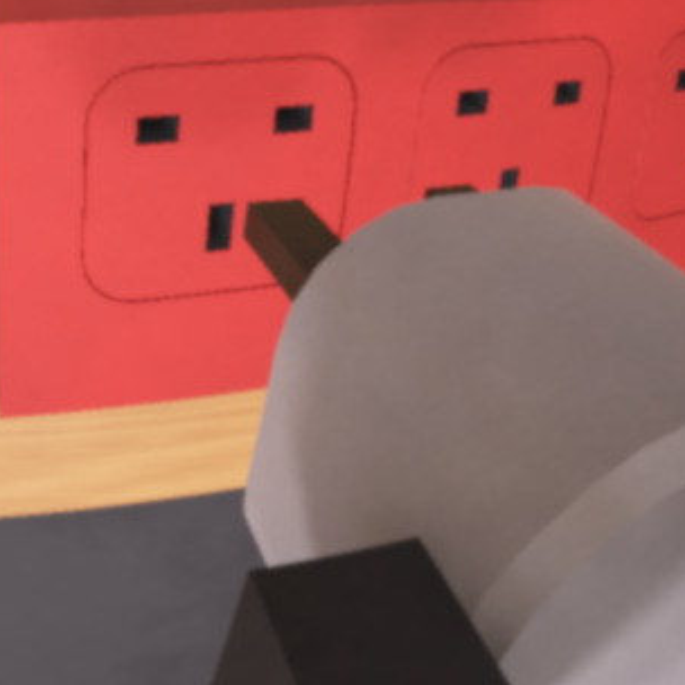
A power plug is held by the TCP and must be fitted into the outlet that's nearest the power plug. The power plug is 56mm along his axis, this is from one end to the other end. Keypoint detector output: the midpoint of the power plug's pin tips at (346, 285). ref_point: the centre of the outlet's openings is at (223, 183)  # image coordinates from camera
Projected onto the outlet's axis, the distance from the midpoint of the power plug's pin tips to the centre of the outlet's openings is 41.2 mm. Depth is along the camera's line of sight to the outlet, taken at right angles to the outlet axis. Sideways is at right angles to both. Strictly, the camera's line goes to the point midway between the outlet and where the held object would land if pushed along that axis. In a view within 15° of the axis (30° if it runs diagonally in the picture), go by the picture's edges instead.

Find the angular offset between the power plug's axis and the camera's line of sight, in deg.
41 degrees

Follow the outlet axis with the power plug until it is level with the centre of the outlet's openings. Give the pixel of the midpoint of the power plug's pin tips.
(227, 152)

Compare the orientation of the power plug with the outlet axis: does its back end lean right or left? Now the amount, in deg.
0 degrees

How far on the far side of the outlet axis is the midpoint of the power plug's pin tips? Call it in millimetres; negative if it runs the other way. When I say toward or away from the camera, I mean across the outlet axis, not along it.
-4

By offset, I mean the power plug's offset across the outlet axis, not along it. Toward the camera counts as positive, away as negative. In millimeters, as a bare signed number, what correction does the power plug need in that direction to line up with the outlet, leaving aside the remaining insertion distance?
-4

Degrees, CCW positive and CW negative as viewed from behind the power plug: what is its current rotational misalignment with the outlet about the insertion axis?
-2°
